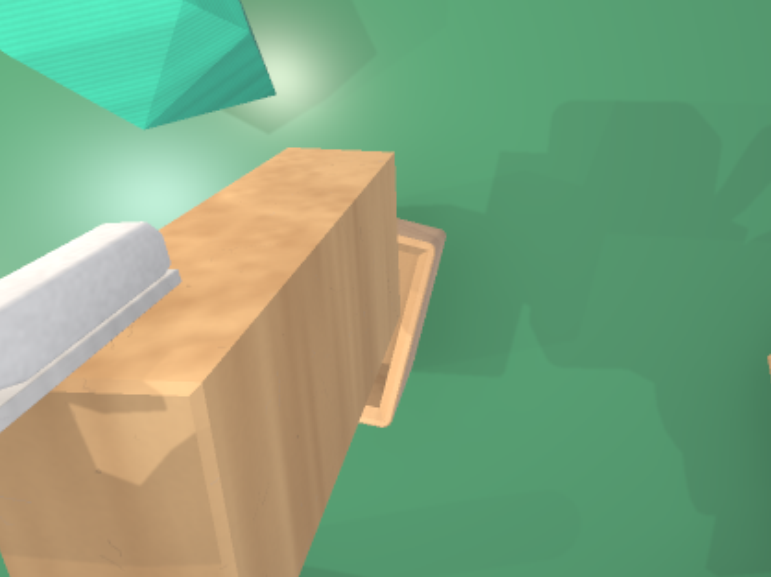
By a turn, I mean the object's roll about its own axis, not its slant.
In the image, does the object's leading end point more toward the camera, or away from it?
away
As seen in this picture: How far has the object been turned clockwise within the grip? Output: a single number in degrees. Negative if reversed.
5.5
